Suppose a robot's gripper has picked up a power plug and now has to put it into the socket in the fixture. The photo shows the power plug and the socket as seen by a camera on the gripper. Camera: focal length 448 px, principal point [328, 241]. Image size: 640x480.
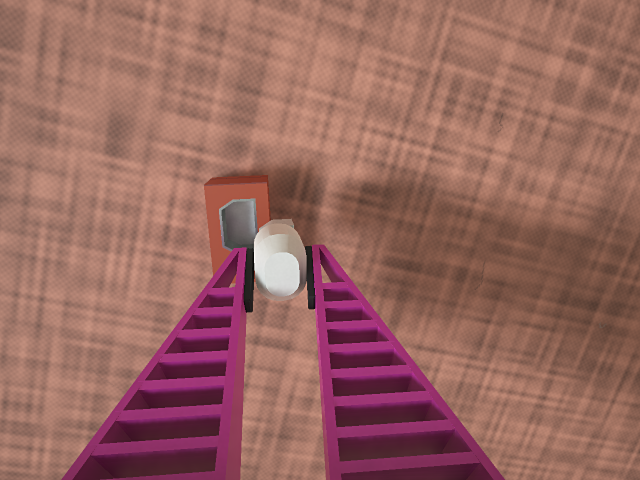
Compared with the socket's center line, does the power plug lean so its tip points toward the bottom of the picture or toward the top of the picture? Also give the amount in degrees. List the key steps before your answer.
Tip at [276, 245]
30 mm back along its center line: [281, 272]
If it were straight, that would be at [276, 273]
The difference has a component of 0.2 px toward the top of the picture
At about 3.31 px/mm, that's 0.2 / 3.31 = 0.1 mm
Its rear end leans asin(0.1 / 30) = 0° that way
Final answer: 0°
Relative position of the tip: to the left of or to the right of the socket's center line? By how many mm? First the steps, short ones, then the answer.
Tip at [276, 245], socket at [239, 227]
Gap along the axis ≈ 8.7 mm
Pushed straight in, it lands at [276, 239]
Its miss has a component of 36.7 px right
Scale that way ≈ 2.76 px/mm
Offset = 36.7 / 2.76 = 13.3 mm
Final answer: right, 13.3 mm
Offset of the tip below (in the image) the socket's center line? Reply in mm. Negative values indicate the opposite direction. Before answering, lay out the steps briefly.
Tip at [276, 245], socket at [239, 227]
Gap along the axis ≈ 8.7 mm
Pushed straight in, it lands at [276, 239]
Its miss has a component of 12.9 px toward the bottom of the picture
Scale that way ≈ 2.65 px/mm
Offset = 12.9 / 2.65 = 4.9 mm
Final answer: 4.9
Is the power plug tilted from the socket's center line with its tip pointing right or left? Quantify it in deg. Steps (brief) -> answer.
Tip at [276, 245]
30 mm back along its center line: [281, 272]
If it were straight, that would be at [276, 273]
The difference has a component of 5.1 px right
At about 3.51 px/mm, that's 5.1 / 3.51 = 1.5 mm
Its rear end leans asin(1.5 / 30) = 3° that way, so its tip points left
Final answer: left, 3°
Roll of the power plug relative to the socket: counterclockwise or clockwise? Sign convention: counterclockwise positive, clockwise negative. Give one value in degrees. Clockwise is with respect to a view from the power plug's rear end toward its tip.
-1
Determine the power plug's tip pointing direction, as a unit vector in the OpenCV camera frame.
[-0.16, -0.25, 0.95]
